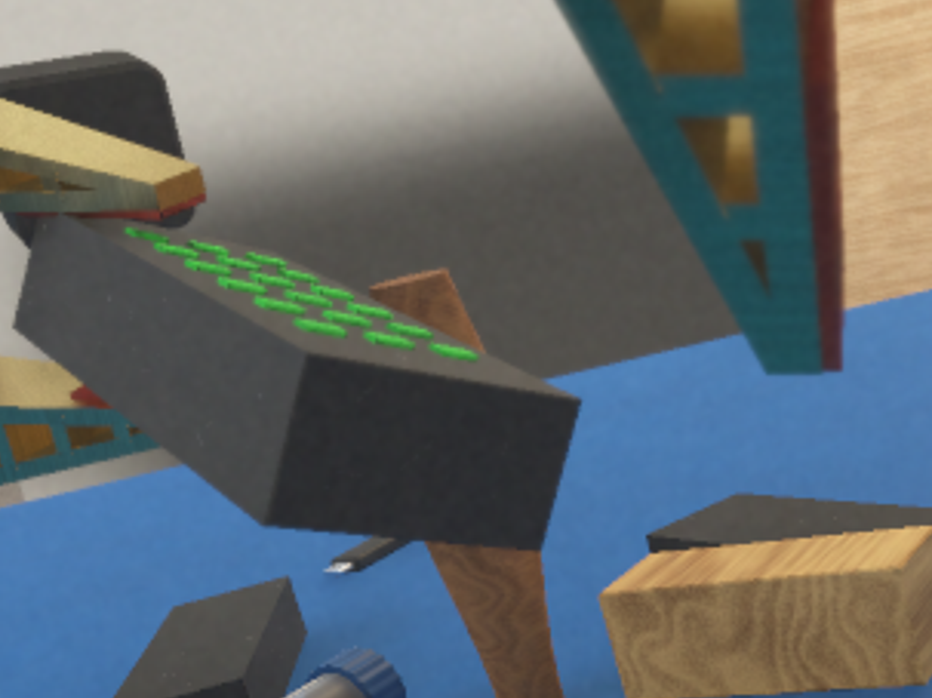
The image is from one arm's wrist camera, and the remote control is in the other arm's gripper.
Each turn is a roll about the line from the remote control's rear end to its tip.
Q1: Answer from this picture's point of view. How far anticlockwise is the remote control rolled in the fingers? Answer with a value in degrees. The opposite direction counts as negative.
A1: -27
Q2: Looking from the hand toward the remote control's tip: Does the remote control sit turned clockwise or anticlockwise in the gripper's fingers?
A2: Anticlockwise
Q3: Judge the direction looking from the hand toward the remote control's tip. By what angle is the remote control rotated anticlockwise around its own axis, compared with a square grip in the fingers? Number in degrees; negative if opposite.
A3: +27
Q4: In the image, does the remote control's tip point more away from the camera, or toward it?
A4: Toward
